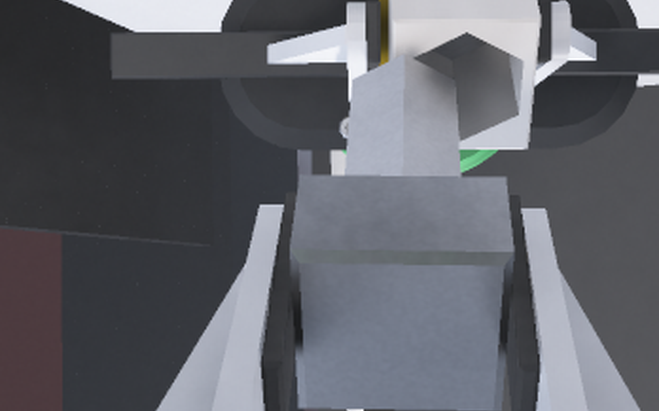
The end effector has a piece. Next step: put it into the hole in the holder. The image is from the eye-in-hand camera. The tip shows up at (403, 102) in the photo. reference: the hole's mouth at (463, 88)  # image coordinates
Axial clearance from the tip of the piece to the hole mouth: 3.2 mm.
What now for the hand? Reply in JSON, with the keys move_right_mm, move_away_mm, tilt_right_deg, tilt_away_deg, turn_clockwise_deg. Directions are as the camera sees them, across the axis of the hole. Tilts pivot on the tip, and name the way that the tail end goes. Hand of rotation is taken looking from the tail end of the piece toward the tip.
{"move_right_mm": 8.4, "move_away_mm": 0.9, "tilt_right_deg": 2, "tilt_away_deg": 5, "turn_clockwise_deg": 0}
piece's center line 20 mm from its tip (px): (402, 186)
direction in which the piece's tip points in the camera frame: [0.02, -0.57, 0.82]
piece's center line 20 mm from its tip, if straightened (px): (408, 196)
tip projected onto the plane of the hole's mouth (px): (402, 88)
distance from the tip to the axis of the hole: 8.5 mm
